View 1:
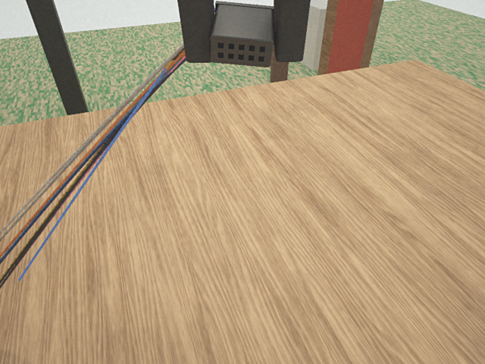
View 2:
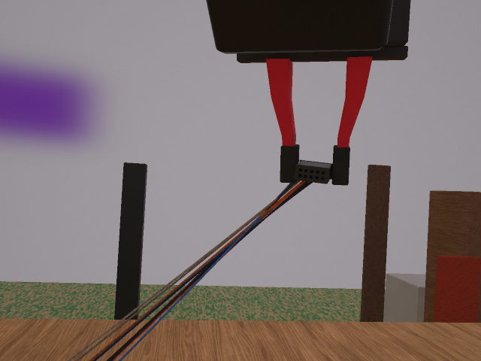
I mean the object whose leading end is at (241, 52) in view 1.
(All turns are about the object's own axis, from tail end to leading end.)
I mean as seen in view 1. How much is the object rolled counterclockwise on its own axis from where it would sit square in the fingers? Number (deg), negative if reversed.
-5
